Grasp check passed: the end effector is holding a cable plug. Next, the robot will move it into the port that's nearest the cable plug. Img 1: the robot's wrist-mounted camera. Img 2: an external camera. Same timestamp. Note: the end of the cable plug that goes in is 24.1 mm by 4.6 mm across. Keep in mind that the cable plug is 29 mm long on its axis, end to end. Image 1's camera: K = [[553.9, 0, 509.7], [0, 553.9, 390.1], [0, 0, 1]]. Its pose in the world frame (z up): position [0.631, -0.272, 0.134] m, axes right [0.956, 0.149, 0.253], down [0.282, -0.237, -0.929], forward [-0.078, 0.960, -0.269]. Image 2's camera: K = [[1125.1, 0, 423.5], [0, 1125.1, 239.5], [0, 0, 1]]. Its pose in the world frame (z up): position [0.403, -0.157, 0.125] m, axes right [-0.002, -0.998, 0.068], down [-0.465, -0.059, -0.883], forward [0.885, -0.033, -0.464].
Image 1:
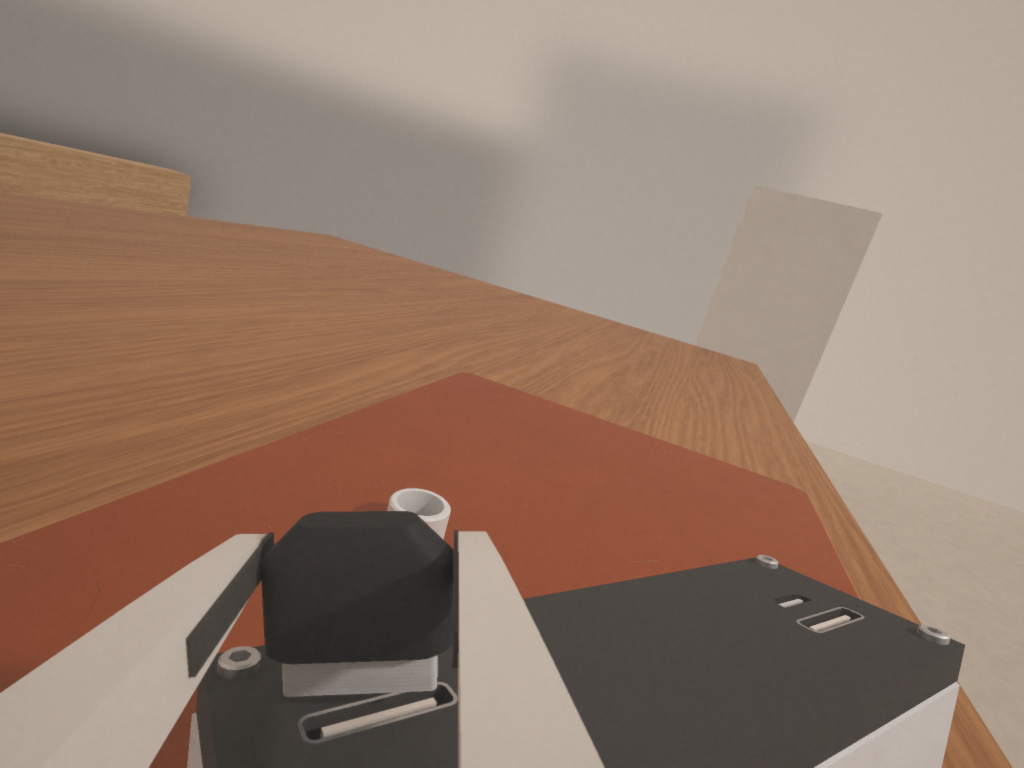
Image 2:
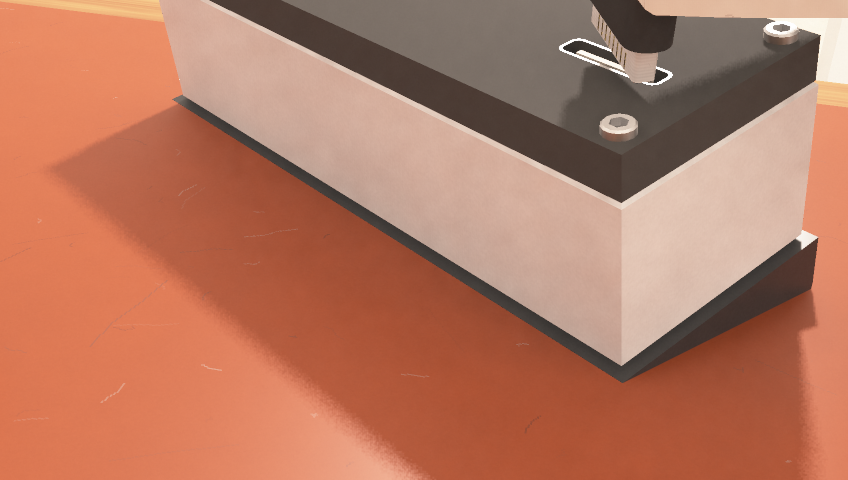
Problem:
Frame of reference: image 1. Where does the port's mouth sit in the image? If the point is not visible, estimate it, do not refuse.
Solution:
[382, 709]
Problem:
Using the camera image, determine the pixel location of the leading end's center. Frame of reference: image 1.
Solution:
[362, 685]
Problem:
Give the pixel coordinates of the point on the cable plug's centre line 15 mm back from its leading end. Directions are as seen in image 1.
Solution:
[361, 600]
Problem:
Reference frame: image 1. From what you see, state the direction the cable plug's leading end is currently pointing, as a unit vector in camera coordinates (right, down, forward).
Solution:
[-0.03, 0.98, 0.17]
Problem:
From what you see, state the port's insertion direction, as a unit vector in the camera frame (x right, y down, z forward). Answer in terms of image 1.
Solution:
[-0.14, 0.99, 0.09]
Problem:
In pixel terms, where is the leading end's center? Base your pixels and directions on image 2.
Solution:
[621, 49]
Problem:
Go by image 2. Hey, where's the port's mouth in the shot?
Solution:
[614, 61]
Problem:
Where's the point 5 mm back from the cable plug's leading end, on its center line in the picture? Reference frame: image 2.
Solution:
[624, 27]
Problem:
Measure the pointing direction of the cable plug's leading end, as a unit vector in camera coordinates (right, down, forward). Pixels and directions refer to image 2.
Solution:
[0.01, 0.75, 0.66]
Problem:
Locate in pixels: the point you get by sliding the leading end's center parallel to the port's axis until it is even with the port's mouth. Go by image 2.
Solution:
[621, 69]
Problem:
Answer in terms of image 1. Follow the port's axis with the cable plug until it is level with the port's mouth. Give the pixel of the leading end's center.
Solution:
[359, 709]
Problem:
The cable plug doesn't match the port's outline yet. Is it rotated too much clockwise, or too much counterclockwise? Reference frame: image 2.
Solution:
It's rotated too much clockwise.
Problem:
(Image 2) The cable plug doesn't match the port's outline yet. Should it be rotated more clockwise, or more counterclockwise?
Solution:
It should be rotated more counterclockwise.
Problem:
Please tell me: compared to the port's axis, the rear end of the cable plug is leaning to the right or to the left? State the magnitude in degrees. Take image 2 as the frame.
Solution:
6 degrees right
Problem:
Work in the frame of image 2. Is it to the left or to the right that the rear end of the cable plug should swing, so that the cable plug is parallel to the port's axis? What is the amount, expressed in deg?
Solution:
6 degrees left
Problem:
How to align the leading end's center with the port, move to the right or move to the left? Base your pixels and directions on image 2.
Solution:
Left
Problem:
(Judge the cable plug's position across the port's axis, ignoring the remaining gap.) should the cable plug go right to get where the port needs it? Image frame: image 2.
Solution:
no
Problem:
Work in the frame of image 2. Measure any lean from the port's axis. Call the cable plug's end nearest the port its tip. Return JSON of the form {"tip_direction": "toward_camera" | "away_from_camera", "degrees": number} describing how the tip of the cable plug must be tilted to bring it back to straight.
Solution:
{"tip_direction": "toward_camera", "degrees": 5}
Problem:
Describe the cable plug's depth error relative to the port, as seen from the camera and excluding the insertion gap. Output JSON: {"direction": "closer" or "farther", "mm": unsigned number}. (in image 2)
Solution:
{"direction": "closer", "mm": 3}
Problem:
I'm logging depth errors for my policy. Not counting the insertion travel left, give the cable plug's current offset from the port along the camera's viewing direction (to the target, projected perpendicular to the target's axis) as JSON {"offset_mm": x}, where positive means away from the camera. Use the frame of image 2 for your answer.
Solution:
{"offset_mm": -3}
